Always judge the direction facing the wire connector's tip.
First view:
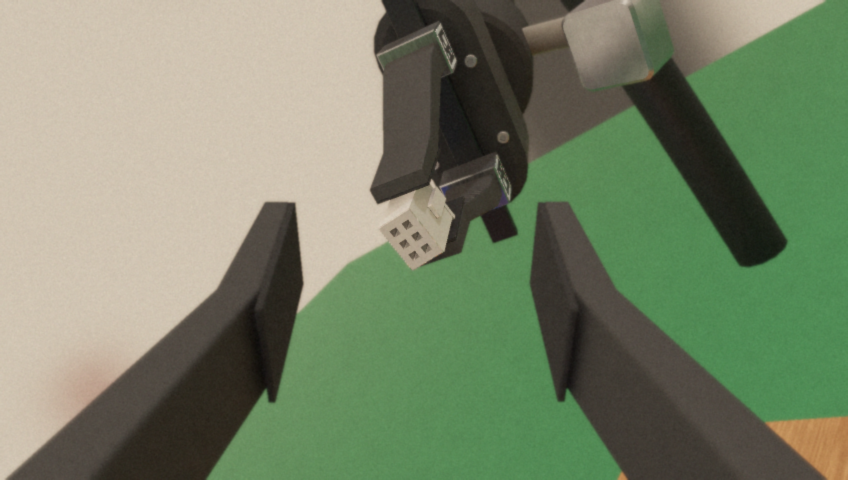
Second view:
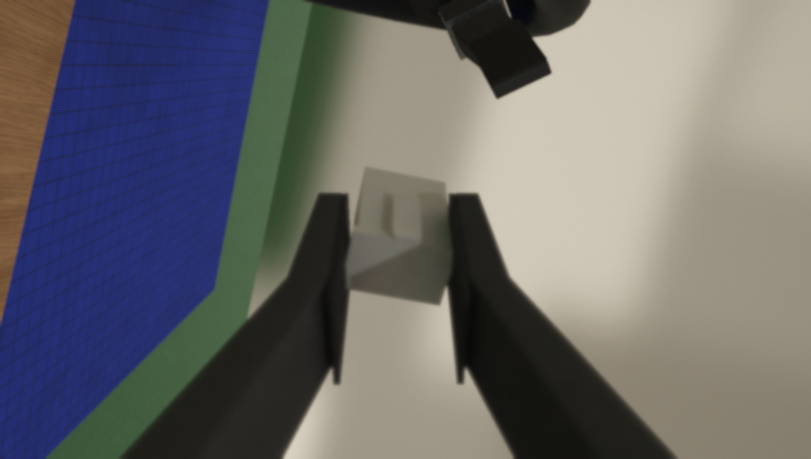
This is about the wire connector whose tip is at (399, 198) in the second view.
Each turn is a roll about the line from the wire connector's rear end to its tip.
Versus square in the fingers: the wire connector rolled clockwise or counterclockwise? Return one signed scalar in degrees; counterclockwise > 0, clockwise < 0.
12
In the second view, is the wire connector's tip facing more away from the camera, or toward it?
away
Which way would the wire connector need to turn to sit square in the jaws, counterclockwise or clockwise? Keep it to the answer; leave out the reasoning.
clockwise
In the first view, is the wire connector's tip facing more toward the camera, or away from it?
toward
